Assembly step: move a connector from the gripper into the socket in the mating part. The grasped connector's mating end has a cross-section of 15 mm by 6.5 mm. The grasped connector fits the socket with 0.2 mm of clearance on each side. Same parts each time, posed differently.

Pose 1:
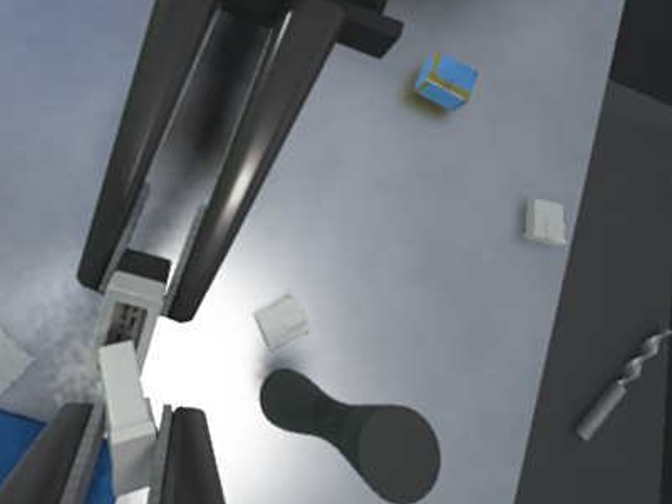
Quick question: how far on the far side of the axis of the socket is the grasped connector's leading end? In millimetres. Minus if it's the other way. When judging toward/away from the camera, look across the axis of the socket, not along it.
2.1
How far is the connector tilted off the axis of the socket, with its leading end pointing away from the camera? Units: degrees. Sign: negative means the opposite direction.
-20
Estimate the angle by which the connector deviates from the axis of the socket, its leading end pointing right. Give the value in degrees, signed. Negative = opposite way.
-25
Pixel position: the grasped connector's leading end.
[116, 368]
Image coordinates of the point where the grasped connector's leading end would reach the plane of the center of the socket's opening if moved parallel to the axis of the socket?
[122, 350]

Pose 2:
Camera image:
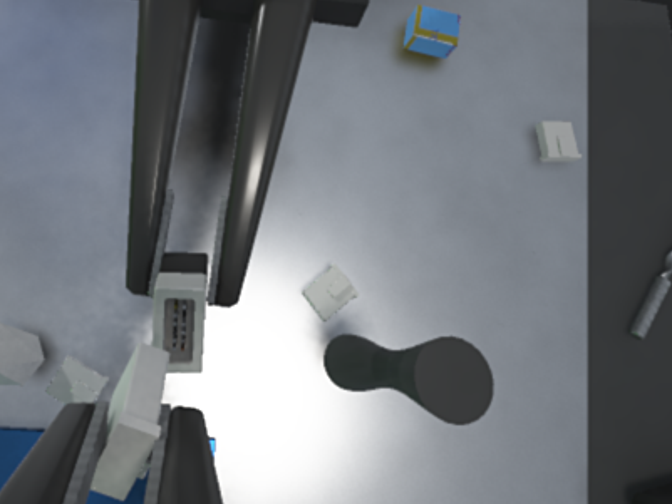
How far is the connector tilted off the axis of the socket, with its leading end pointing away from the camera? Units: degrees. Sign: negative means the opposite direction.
-16
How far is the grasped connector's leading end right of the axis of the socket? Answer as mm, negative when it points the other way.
-6.0
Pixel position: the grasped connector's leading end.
[141, 373]
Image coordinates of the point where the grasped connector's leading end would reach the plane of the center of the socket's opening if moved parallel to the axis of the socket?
[151, 331]

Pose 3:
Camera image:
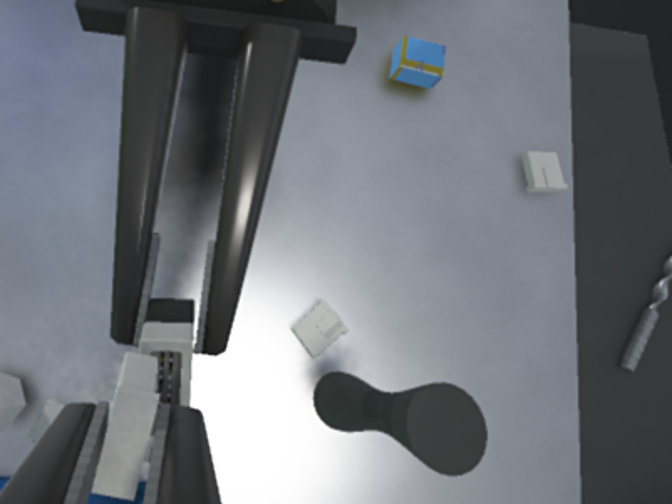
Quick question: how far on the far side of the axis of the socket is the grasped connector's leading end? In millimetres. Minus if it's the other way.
-4.6
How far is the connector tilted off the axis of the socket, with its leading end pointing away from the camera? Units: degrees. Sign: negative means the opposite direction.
5
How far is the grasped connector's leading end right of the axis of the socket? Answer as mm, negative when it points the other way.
-6.3
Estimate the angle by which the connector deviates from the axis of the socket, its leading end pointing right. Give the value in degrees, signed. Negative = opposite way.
-3
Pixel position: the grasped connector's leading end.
[132, 391]
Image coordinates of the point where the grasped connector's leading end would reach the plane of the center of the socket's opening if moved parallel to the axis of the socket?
[139, 360]

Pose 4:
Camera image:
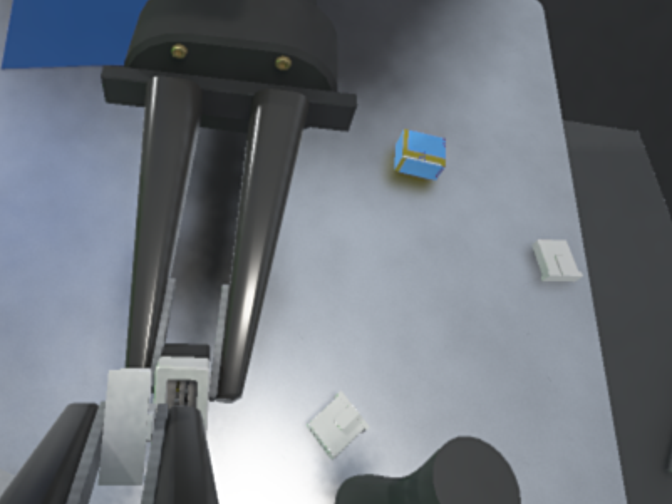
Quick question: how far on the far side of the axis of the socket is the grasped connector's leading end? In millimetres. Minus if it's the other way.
-2.9
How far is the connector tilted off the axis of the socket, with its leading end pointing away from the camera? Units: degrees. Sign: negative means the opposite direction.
11
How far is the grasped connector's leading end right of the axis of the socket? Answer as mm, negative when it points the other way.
-9.7
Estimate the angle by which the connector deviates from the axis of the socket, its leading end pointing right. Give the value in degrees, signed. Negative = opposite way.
-1
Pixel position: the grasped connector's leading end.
[132, 410]
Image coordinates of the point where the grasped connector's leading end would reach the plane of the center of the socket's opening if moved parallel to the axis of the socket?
[140, 391]

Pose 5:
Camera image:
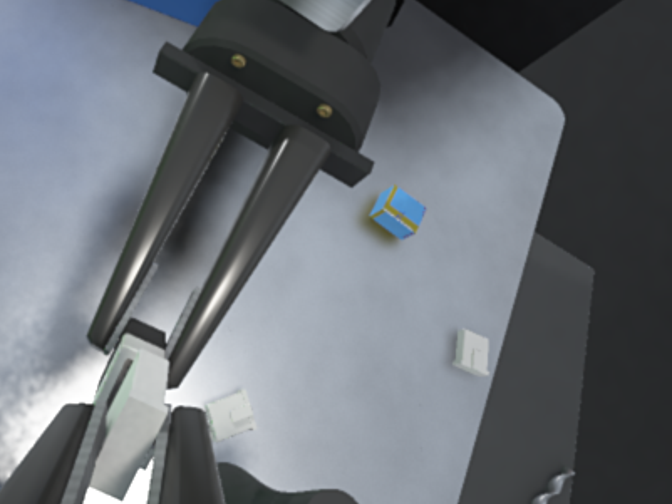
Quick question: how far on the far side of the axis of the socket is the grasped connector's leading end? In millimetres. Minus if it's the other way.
-13.7
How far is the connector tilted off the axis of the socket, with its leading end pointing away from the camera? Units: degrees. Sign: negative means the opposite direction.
-7
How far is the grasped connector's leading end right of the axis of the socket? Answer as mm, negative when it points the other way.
2.5
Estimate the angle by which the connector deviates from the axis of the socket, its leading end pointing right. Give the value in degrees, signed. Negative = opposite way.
1
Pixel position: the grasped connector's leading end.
[138, 388]
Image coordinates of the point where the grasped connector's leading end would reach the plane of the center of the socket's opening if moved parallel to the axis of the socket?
[145, 337]

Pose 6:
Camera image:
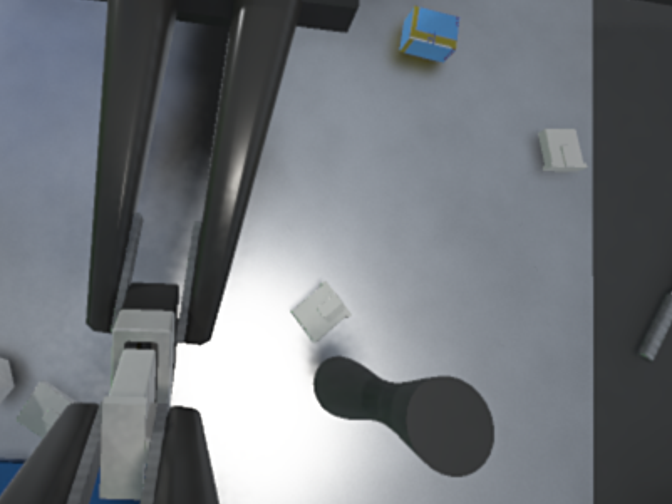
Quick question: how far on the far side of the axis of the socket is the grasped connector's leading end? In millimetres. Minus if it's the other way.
0.0
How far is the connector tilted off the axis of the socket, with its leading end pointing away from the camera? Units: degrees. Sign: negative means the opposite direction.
0
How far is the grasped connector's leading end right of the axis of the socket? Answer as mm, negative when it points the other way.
0.0
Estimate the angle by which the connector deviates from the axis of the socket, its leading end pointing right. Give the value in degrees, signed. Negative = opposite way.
0
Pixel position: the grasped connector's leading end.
[138, 385]
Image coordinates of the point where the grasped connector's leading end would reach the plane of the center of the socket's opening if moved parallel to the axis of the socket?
[140, 378]
